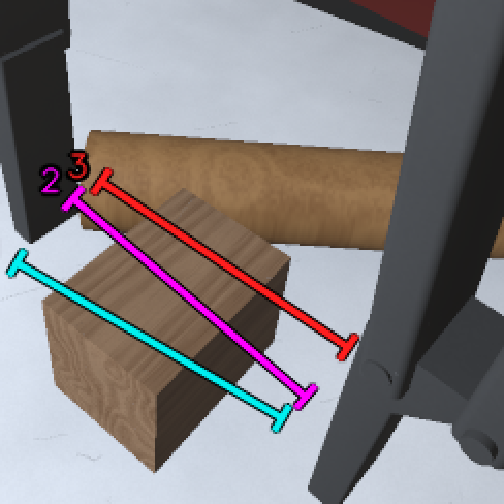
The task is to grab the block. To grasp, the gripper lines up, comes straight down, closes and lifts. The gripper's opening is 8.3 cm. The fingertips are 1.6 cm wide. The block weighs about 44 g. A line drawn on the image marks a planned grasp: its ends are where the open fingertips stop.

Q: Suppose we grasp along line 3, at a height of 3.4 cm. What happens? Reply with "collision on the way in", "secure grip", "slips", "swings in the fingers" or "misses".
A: secure grip
